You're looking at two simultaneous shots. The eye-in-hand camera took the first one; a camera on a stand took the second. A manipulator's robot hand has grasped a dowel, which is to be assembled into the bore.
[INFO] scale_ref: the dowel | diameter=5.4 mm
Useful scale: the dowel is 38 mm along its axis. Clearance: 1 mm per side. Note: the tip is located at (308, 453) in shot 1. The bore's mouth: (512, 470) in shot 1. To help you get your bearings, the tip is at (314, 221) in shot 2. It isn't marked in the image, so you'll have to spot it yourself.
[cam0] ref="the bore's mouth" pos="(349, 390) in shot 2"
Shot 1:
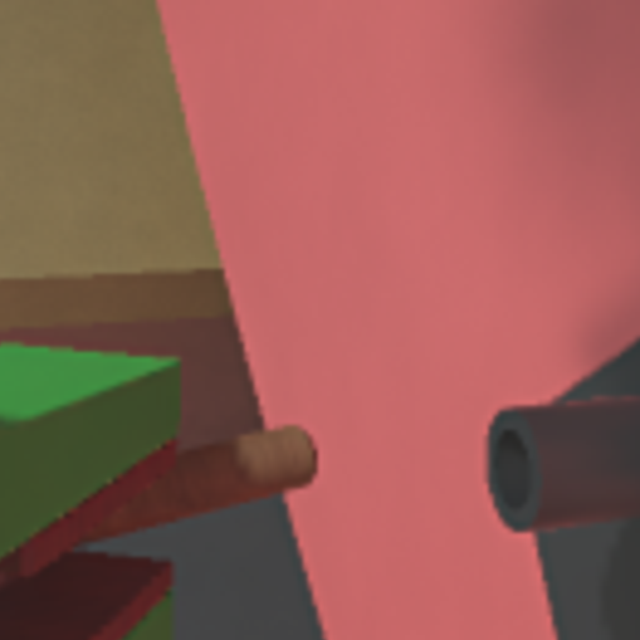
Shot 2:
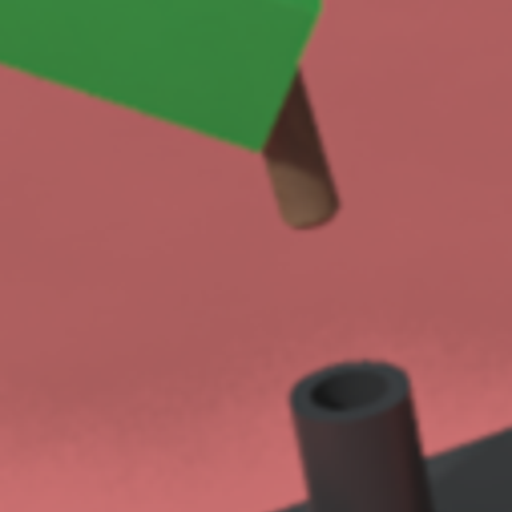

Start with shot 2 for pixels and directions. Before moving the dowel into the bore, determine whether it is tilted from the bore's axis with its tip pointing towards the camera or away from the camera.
towards
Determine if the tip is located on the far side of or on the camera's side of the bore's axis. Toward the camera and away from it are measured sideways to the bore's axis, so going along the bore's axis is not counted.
camera's side
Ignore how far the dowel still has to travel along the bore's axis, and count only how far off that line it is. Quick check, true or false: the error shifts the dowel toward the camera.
True
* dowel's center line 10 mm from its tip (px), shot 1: (199, 480)
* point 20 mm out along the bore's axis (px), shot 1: (297, 491)
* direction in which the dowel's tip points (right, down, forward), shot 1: [0.80, -0.19, 0.56]
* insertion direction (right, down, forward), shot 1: [0.87, -0.06, 0.49]
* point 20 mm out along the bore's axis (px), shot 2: (311, 193)
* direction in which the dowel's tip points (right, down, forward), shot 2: [0.22, 0.86, 0.46]
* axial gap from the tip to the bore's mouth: 18.8 mm
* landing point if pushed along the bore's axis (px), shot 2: (350, 407)
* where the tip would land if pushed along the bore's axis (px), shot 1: (511, 434)
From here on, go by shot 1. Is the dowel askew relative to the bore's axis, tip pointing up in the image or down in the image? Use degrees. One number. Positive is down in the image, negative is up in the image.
-8
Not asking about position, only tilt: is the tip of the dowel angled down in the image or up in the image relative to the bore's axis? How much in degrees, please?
up, 8°
